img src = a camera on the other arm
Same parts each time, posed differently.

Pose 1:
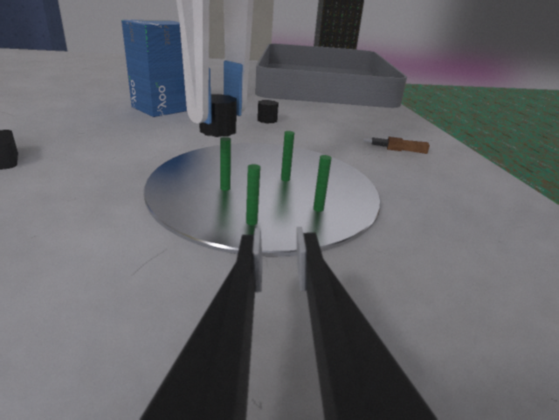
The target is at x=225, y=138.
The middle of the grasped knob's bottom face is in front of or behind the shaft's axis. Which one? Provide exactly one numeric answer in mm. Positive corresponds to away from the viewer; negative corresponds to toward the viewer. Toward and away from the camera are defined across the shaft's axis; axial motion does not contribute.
-7
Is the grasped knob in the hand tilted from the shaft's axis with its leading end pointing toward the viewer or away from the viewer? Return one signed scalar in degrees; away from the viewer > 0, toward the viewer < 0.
0.0
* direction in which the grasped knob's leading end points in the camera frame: [-0.06, 0.87, 0.49]

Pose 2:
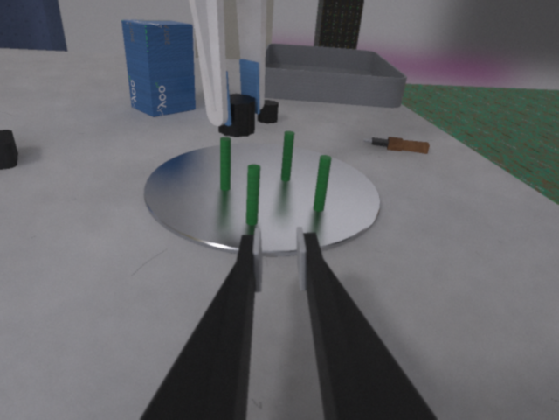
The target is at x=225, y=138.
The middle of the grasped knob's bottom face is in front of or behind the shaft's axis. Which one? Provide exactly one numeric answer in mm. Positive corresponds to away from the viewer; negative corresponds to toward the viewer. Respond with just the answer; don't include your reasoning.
-6
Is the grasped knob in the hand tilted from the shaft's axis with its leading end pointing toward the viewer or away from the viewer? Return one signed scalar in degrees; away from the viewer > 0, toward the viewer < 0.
2.0
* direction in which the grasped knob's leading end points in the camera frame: [-0.05, 0.85, 0.52]

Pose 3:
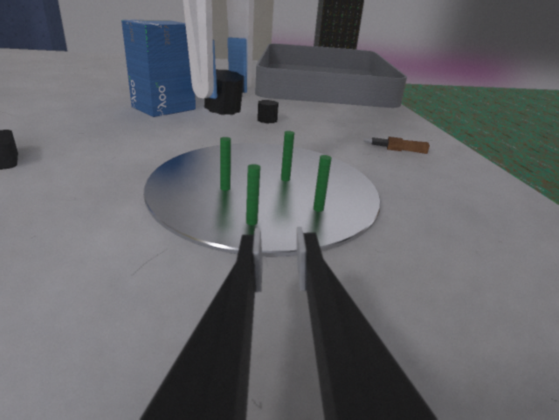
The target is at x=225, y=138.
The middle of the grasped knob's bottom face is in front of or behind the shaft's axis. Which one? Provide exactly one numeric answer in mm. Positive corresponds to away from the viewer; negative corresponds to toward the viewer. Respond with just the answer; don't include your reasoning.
-1
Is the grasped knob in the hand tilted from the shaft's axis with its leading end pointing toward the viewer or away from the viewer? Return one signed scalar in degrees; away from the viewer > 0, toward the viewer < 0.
6.1
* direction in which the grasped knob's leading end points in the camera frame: [-0.15, 0.81, 0.57]

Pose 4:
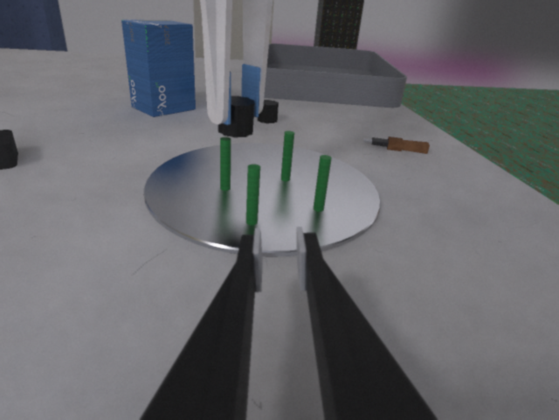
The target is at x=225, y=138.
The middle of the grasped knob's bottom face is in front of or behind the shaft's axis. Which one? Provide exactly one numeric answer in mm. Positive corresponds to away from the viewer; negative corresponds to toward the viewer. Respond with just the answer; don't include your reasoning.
1
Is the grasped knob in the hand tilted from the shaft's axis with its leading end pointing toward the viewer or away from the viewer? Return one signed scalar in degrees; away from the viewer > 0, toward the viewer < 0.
1.2
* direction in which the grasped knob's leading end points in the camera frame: [-0.09, 0.86, 0.50]

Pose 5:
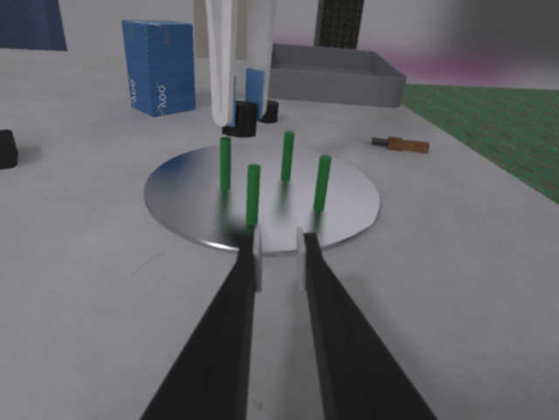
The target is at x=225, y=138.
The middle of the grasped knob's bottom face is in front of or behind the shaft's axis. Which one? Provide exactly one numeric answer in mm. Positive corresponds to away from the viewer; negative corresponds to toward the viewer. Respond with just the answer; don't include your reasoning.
5
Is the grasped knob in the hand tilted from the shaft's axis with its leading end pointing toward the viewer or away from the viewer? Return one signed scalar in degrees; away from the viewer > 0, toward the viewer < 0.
-7.0
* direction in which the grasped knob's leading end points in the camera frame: [-0.09, 0.92, 0.38]

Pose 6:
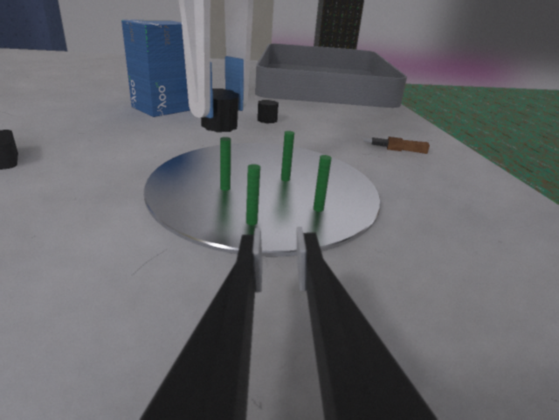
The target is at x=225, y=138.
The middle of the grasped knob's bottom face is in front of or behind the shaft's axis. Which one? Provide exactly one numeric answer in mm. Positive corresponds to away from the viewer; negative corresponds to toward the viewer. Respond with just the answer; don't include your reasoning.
-3
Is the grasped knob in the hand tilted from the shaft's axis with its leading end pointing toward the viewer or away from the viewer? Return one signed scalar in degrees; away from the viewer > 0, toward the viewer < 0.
3.7
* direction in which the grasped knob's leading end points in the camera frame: [-0.10, 0.84, 0.54]

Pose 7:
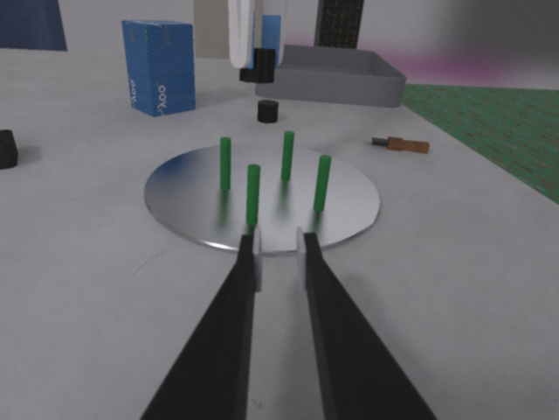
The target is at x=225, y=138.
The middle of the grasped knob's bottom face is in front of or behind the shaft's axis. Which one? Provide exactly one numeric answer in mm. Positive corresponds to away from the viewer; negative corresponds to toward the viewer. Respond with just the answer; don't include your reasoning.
17
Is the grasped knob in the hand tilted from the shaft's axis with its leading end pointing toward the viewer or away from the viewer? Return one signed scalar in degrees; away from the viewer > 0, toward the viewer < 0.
-5.4
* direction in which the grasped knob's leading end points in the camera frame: [-0.06, 0.91, 0.41]

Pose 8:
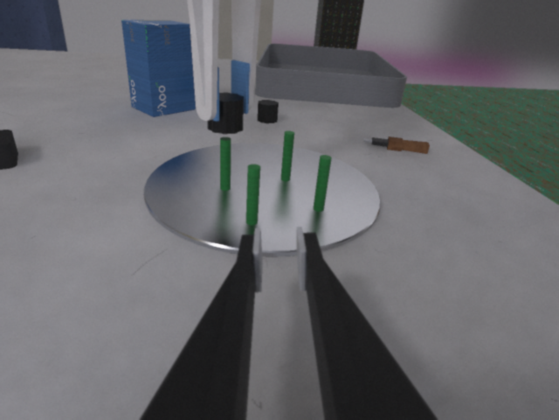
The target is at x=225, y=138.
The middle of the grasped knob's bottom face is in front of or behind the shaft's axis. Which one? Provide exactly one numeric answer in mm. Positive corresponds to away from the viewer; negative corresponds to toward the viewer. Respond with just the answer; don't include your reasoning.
0
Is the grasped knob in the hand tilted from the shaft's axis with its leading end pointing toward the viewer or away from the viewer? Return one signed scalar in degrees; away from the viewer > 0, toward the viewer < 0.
0.0
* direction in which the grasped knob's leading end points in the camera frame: [-0.06, 0.87, 0.49]
